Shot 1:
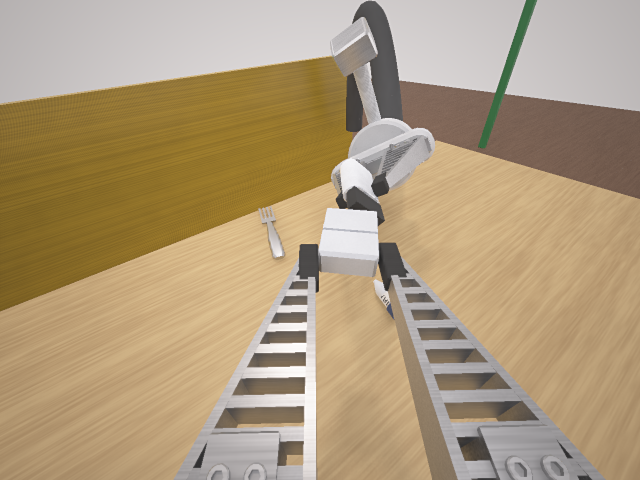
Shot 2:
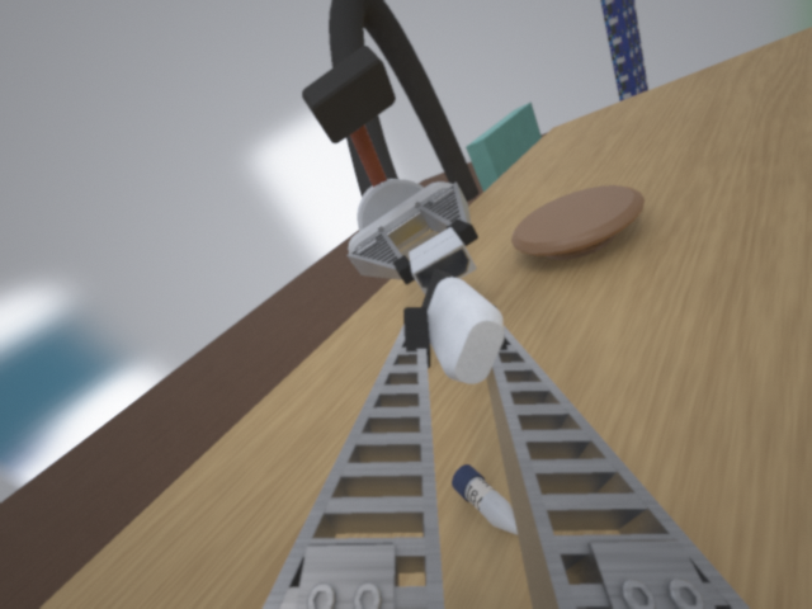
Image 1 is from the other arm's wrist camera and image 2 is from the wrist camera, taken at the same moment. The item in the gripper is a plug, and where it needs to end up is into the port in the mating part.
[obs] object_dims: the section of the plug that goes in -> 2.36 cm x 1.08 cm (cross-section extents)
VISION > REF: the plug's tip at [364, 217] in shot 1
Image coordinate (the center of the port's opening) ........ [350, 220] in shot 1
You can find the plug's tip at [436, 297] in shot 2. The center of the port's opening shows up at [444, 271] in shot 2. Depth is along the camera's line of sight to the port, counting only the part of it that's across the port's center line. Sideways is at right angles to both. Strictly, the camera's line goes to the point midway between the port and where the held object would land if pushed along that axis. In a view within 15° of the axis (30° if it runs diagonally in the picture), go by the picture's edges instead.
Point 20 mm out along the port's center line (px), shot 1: [352, 200]
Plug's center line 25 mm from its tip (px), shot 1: [359, 192]
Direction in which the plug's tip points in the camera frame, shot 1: [0.01, 0.71, -0.71]
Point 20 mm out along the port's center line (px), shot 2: [451, 288]
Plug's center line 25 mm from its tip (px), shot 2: [451, 316]
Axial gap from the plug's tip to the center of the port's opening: 10 mm
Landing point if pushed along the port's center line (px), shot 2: [434, 288]
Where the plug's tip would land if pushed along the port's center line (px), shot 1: [364, 227]

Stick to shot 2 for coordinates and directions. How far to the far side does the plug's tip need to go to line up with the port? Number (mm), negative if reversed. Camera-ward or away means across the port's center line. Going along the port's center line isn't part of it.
-6

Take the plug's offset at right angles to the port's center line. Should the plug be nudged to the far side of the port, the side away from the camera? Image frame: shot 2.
No

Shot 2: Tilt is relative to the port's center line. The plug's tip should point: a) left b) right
b

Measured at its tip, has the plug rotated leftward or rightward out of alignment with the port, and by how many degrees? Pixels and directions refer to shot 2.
Leftward, 7°

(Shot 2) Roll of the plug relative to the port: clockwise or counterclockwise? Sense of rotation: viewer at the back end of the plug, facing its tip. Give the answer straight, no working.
Counterclockwise

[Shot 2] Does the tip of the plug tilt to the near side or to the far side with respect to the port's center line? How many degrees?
5 deg to the far side

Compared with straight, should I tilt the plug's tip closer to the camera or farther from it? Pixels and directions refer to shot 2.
Closer to the camera.
